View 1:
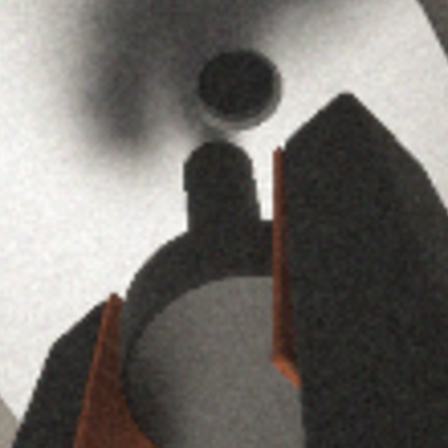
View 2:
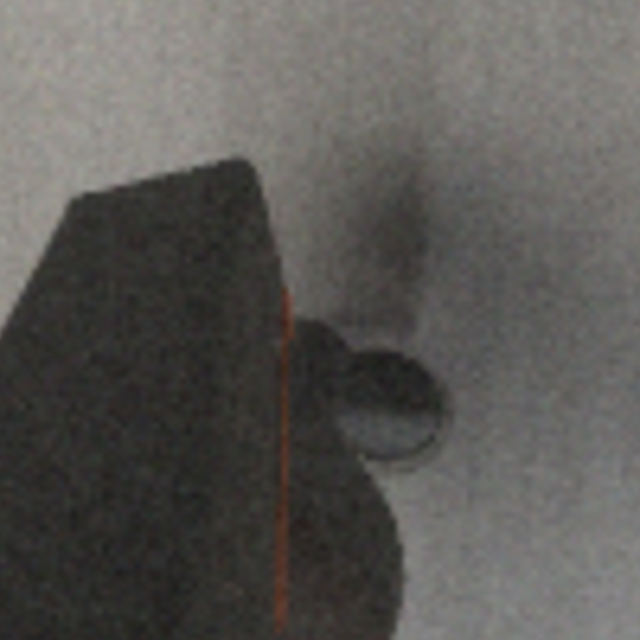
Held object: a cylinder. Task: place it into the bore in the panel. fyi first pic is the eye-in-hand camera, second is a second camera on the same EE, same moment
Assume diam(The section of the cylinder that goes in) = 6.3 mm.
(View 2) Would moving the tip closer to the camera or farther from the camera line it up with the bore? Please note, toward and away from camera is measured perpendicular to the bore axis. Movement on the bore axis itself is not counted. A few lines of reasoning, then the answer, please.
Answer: View 2: tip at (303, 363), bore at (381, 410)
View 1: tip at (217, 167), bore at (236, 90)
Let g be the gap along the axis, d the offset away from view 2's camera, and s the offset to the right in view 2
s ≈ -5.2 mm
In view 2 it looks -1.0 mm out along the axis: 0.43 g + 0.9 d + 0.04 s = -1.0
In view 1 it looks 6.6 mm out along the axis: 0.47 g - 0.03 d - 0.88 s = 6.6
Solving: g = 4.1 mm, d = -2.9 mm
Answer: farther
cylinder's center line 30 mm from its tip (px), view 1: (245, 375)
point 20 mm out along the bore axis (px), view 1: (252, 208)
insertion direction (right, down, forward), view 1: [-0.09, -0.37, 0.92]
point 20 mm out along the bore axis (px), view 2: (324, 572)
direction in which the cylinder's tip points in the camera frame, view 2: [0.16, -0.25, 0.95]
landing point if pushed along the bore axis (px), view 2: (315, 336)
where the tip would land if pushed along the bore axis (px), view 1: (215, 144)
